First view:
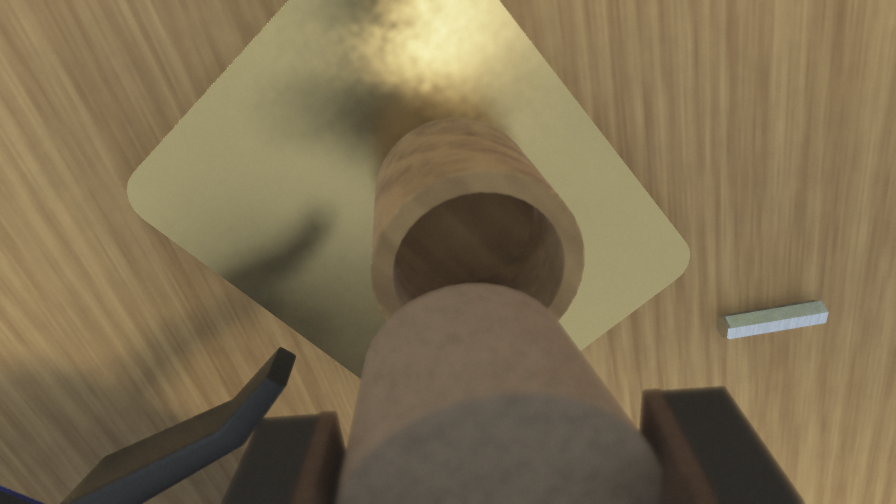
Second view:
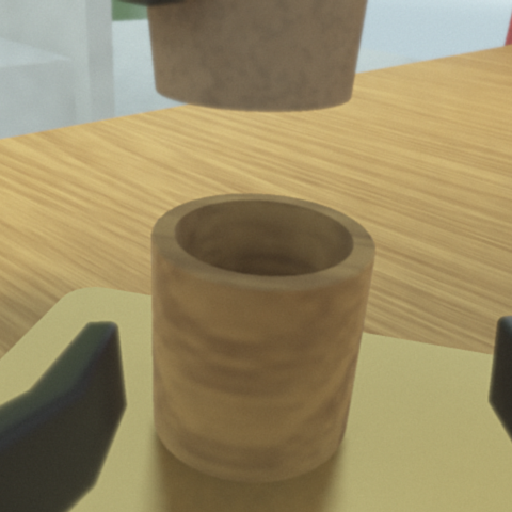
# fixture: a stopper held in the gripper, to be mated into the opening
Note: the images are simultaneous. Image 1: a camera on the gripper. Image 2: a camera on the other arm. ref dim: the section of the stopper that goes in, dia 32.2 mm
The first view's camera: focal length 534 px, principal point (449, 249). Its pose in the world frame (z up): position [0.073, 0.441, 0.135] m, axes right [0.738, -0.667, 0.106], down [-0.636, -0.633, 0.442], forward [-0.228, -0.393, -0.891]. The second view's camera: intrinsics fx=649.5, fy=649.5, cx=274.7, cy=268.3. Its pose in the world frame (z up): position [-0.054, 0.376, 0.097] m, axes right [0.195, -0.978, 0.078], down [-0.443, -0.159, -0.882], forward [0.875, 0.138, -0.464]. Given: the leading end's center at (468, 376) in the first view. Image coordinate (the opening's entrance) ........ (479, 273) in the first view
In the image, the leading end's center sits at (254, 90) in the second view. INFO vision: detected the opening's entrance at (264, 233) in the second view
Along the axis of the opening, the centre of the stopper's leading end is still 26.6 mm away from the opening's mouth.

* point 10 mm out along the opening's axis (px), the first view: (489, 302)
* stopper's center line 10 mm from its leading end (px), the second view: (256, 22)

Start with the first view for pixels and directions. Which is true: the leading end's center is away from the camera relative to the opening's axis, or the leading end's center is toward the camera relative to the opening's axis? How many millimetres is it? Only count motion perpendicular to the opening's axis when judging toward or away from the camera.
away, 0.5 mm
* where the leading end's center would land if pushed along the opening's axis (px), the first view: (449, 284)

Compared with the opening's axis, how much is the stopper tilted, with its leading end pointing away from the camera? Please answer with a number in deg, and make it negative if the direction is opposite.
3

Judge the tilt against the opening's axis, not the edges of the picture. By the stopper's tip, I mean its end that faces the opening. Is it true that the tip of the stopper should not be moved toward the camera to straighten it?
No
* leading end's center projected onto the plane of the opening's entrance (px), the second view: (244, 244)
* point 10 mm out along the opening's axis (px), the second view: (268, 181)
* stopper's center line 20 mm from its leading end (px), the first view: (493, 488)
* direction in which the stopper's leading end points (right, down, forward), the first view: [-0.10, -0.40, 0.91]
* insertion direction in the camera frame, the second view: [-0.08, 0.88, 0.46]
